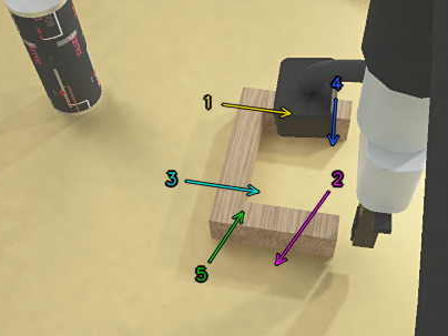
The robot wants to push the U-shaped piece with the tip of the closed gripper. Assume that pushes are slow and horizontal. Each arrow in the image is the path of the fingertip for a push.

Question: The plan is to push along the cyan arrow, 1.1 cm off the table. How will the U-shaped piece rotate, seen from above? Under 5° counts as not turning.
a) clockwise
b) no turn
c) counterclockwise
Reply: c
